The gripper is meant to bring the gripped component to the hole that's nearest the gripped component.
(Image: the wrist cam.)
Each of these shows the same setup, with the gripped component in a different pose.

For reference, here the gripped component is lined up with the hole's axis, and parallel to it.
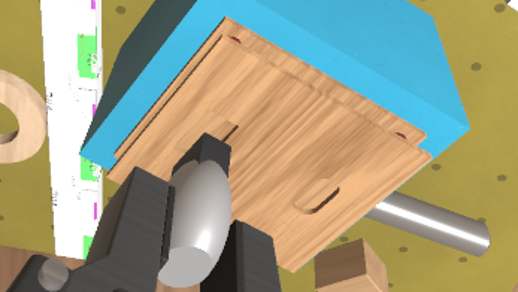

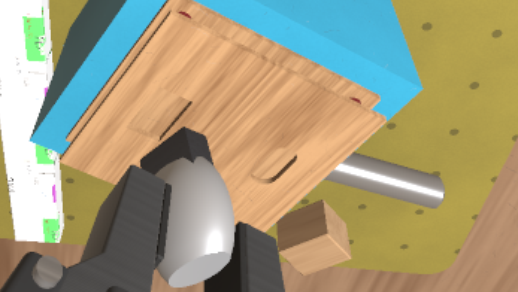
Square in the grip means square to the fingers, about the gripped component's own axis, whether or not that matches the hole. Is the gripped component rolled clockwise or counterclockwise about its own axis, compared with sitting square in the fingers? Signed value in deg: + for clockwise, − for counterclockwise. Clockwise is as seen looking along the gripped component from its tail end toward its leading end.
15.6
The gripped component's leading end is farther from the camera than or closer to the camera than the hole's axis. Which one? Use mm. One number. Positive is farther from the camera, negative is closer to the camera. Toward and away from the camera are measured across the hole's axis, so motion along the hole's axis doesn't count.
3
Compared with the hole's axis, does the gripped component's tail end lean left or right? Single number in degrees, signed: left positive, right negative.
-16.8
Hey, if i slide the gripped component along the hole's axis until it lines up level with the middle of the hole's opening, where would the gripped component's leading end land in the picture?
(174, 125)
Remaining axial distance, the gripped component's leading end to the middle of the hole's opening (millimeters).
7 mm

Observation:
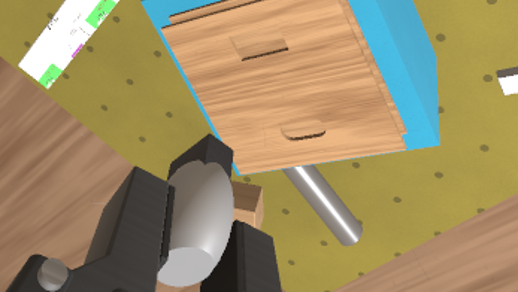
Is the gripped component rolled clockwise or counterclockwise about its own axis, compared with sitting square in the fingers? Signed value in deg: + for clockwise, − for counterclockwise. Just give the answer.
8.9
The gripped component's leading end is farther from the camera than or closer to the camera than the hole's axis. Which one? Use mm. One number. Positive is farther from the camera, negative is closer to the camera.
3
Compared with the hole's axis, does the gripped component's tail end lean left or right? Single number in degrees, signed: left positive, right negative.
-10.8
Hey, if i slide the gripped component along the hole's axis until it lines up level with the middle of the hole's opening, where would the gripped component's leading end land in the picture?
(248, 46)
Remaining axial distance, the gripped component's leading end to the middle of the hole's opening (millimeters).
48 mm

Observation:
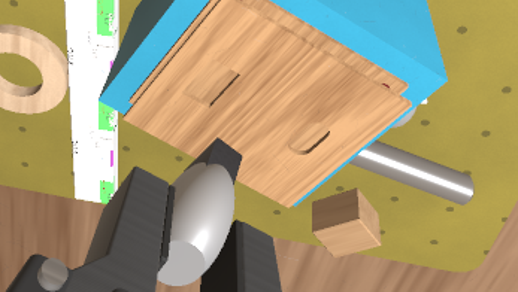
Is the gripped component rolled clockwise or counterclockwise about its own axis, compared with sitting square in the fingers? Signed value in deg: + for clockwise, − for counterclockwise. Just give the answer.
1.4
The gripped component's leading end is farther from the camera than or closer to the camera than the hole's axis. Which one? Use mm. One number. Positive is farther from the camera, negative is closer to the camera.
-2
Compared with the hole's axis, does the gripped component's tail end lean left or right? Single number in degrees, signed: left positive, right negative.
8.0
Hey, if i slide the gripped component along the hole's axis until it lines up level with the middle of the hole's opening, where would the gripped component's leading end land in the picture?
(227, 82)
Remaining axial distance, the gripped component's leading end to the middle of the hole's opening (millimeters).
28 mm

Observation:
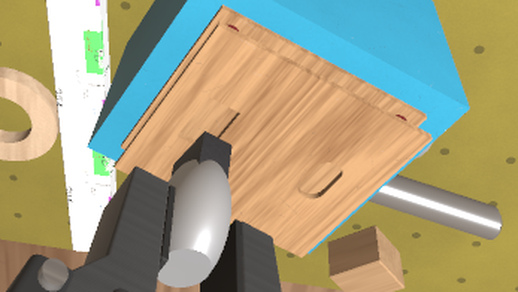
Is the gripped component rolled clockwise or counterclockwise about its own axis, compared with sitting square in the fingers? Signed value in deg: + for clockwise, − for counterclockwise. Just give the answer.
0.0
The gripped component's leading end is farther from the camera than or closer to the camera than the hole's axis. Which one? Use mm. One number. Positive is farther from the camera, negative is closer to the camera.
0
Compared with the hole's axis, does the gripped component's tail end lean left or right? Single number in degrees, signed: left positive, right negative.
0.1
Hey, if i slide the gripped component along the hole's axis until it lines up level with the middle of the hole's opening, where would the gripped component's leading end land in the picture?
(207, 123)
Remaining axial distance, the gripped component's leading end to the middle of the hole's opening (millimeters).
10 mm

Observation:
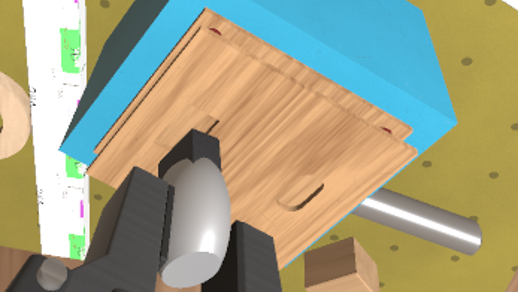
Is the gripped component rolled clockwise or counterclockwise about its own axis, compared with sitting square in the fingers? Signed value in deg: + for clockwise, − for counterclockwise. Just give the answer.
2.8
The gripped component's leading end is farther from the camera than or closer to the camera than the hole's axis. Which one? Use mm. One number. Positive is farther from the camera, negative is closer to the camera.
2
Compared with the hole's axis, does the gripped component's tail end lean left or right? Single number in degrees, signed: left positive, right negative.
-10.6
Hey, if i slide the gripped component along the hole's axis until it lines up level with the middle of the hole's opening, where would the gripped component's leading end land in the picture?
(190, 138)
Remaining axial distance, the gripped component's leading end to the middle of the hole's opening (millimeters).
4 mm
